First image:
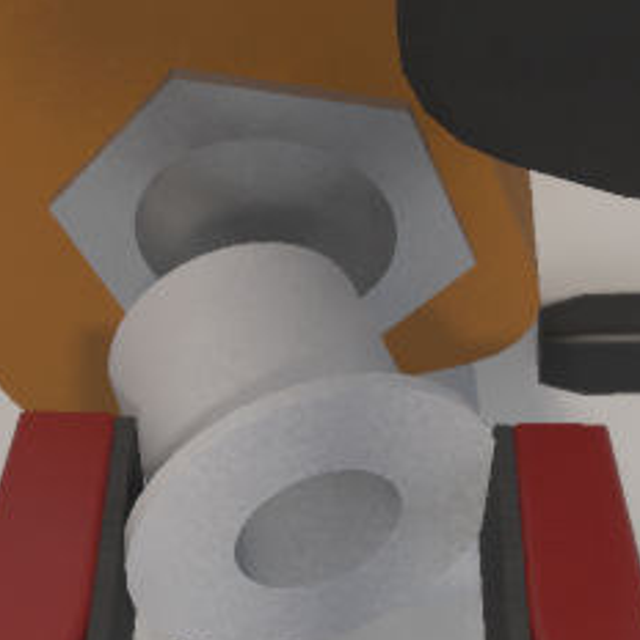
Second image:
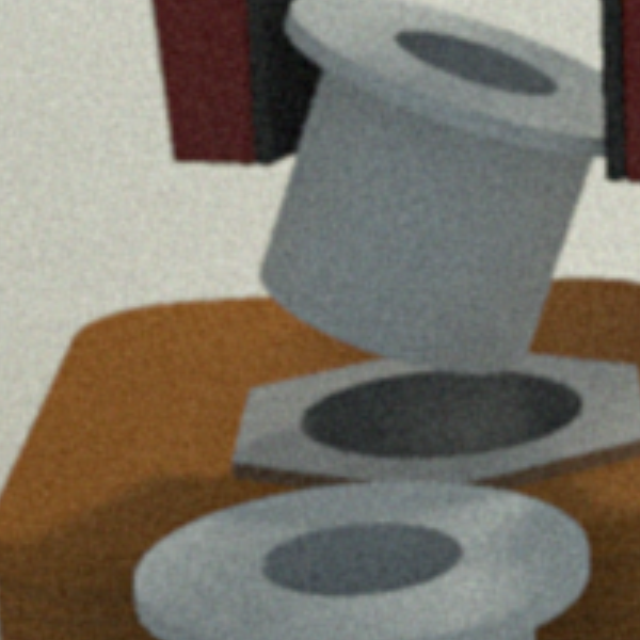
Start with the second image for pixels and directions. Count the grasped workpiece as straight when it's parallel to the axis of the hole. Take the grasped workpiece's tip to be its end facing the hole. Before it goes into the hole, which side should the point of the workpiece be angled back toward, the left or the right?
It should be angled back toward the right.
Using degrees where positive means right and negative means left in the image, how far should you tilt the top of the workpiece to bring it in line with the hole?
-21.3°
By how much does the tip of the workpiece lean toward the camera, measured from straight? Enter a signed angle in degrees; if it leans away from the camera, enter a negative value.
-3.4°
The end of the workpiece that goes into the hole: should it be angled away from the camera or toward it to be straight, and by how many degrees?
Toward the camera, 3.4°
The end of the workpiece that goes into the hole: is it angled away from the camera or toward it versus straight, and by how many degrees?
Away from the camera, 3.4°
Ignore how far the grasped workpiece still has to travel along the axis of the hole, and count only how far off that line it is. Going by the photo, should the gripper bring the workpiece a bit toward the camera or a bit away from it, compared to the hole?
A bit away from the camera, 3.1 mm.
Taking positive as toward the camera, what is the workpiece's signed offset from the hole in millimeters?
+3.1 mm
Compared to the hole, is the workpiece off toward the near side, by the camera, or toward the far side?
Toward the near side, 3.1 mm.
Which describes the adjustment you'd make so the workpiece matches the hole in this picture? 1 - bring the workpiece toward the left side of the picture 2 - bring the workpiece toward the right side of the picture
2
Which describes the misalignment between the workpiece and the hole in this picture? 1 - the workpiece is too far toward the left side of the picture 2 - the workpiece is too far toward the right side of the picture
1
